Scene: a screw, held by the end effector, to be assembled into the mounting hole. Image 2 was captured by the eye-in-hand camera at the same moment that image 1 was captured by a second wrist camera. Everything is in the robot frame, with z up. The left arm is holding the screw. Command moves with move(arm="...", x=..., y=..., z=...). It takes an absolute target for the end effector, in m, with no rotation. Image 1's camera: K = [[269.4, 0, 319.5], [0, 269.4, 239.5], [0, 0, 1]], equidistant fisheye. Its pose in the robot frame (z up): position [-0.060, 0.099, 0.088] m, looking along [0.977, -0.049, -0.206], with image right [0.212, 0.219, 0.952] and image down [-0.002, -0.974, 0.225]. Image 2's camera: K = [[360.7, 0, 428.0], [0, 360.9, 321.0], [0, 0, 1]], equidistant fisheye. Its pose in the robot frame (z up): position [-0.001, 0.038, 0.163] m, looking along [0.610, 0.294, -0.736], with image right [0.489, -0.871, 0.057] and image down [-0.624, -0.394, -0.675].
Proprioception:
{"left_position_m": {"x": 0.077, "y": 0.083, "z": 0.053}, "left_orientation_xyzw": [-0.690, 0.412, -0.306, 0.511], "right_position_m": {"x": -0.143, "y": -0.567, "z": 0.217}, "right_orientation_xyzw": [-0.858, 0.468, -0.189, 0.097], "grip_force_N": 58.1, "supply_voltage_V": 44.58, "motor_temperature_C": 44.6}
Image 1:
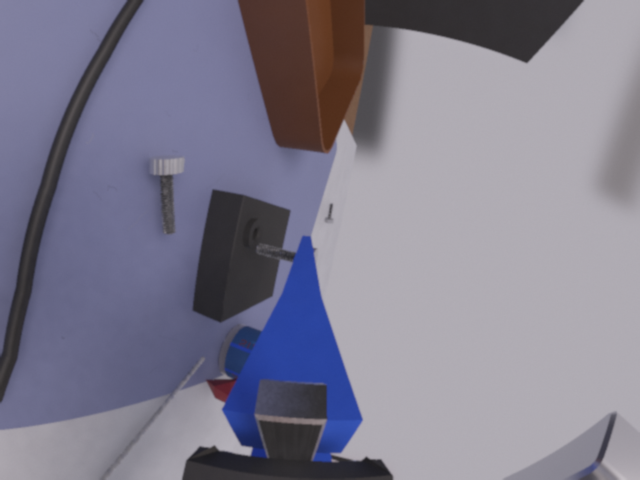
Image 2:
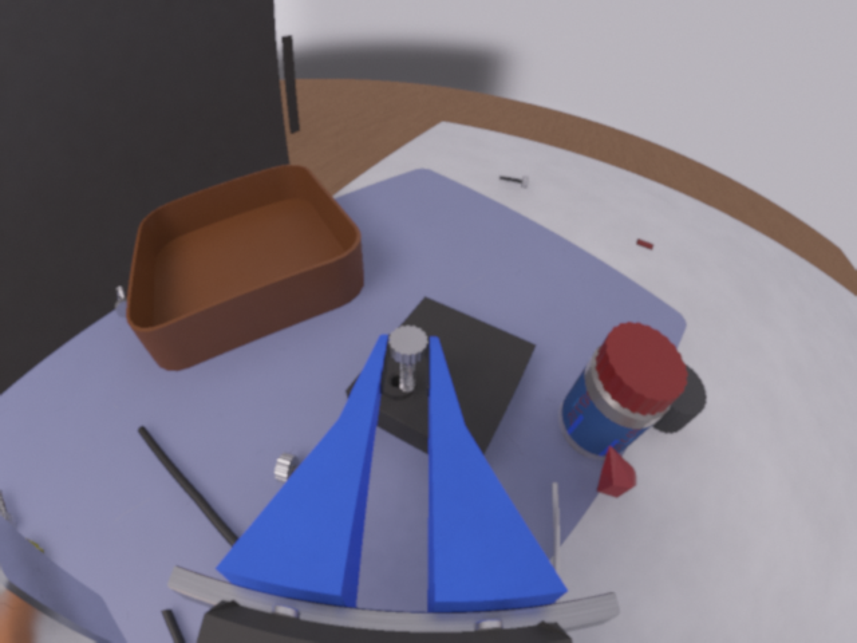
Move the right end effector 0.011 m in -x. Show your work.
Now at {"x": -0.143, "y": -0.567, "z": 0.217}
Move by {"x": -0.011, "y": 0.000, "z": 0.000}
x: -0.143 - 0.011 = -0.154
y: -0.567 + 0.000 = -0.567
z: 0.217 + 0.000 = 0.217
=> move(arm="right", x=-0.154, y=-0.567, z=0.217)
